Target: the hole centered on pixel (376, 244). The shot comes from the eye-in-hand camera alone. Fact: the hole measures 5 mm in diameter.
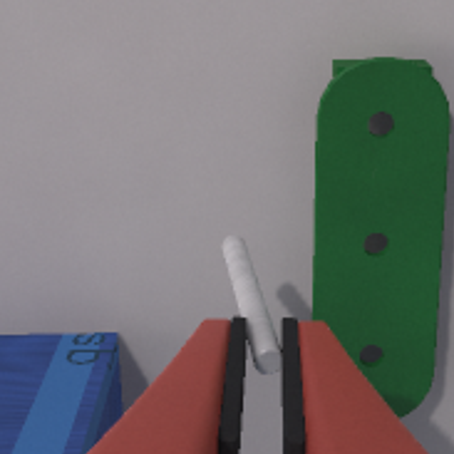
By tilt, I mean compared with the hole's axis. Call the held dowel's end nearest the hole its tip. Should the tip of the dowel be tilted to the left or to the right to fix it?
The tip should be tilted to the right.

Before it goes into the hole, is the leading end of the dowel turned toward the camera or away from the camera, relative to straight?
toward

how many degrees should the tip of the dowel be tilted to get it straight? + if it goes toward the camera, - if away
-3°

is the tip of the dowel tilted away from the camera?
no

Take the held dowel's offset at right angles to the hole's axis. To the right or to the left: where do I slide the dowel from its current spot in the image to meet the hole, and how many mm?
To the right, 25.9 mm

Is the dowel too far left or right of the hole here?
left

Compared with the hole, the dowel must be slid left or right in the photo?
Right

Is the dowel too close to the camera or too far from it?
Too close

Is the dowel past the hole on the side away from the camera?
No

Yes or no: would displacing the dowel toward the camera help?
No
